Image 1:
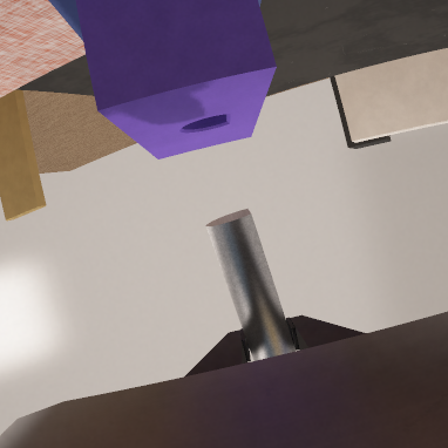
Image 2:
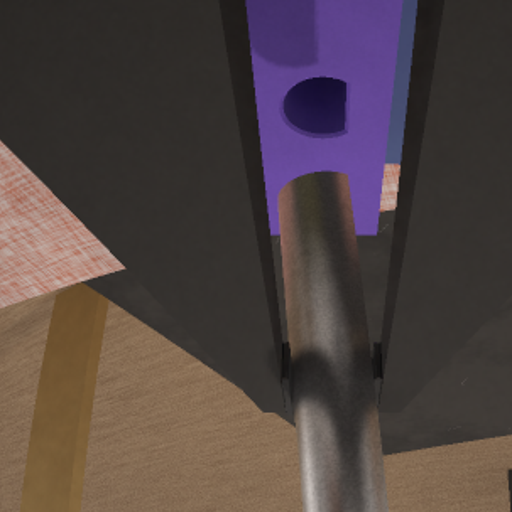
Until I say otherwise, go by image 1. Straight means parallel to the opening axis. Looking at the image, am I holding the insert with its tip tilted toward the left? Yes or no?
Yes

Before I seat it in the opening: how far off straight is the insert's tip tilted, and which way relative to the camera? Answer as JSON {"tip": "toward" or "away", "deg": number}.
{"tip": "toward", "deg": 7}
